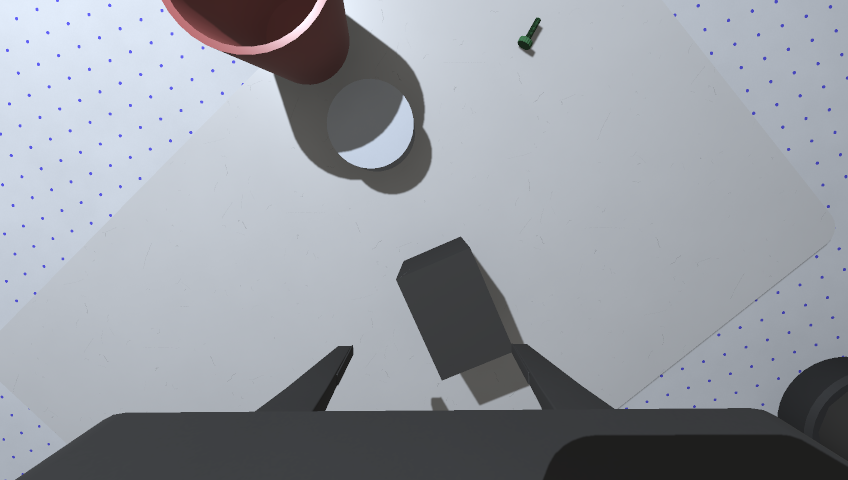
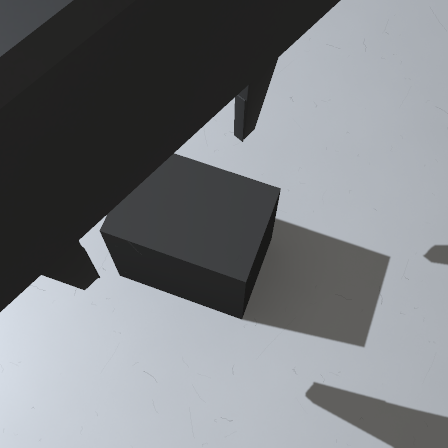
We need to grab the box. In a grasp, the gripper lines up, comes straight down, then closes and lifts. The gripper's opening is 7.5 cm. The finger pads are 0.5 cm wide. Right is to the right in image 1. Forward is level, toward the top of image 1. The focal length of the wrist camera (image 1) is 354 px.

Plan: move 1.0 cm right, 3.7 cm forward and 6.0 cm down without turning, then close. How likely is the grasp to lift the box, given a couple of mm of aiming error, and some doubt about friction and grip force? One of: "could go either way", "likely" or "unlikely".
unlikely

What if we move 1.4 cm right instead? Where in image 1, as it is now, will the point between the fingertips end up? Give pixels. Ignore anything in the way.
(461, 349)

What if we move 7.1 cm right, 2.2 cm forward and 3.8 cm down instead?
(557, 284)
